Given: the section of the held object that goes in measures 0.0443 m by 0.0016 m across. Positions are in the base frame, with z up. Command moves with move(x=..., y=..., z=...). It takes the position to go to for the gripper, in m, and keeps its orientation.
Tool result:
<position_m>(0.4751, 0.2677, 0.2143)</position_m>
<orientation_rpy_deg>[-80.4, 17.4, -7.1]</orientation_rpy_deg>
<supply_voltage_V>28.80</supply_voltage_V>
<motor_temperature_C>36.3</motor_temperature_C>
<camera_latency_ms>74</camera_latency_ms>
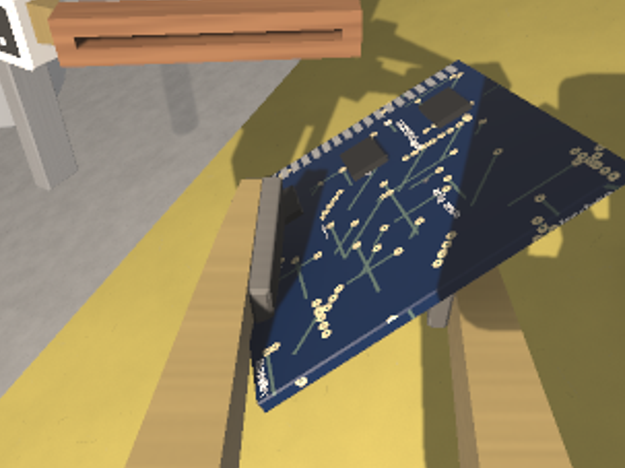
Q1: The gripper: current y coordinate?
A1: 0.2677 m
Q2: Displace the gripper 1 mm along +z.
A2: move(x=0.4751, y=0.2677, z=0.2153)
